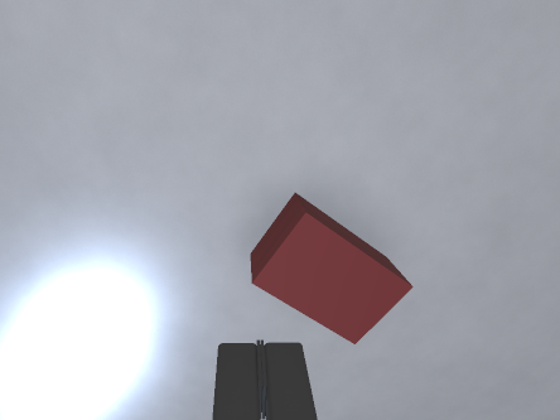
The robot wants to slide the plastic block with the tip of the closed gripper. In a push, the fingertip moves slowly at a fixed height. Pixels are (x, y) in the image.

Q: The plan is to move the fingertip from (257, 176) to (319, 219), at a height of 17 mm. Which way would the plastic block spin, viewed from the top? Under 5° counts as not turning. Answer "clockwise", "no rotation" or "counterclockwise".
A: clockwise
